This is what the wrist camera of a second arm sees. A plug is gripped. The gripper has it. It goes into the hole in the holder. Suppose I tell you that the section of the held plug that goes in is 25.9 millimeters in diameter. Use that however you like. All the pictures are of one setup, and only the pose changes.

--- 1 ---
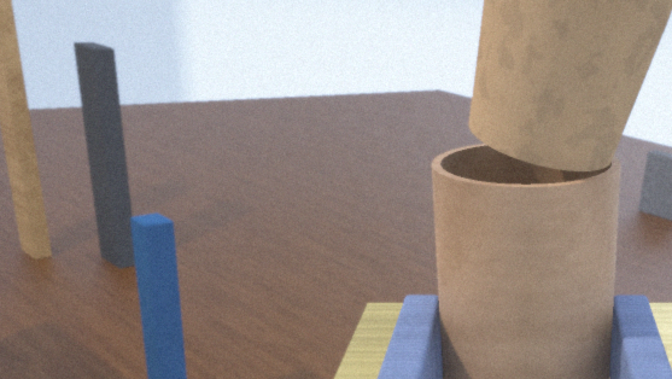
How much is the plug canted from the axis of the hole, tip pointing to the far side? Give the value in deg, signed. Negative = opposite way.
6

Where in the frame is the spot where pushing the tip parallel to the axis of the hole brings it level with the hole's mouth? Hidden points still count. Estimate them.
(540, 160)

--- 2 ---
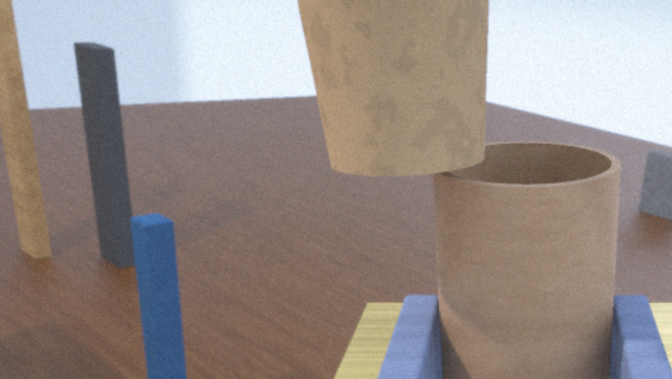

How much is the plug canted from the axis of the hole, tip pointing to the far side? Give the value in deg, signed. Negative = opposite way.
-3

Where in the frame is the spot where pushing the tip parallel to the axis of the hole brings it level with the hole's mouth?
(409, 167)

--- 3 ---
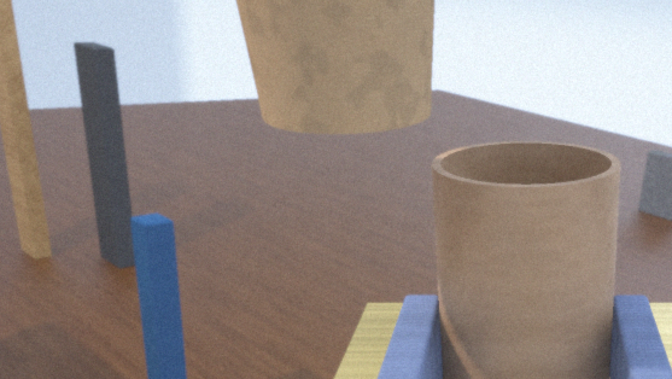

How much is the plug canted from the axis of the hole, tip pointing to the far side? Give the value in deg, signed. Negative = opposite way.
3

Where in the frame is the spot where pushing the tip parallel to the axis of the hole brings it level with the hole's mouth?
(354, 177)

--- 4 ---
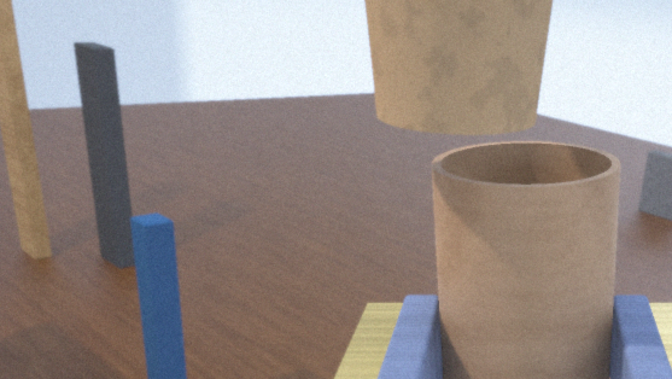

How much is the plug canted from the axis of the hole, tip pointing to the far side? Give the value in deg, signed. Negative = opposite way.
0

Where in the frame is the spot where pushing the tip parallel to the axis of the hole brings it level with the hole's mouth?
(459, 170)

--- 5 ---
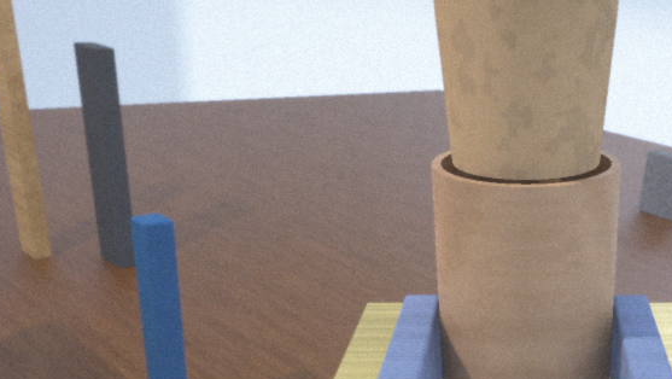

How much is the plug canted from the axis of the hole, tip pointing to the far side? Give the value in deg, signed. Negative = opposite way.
0

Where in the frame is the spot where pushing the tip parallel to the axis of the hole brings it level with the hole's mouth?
(526, 161)
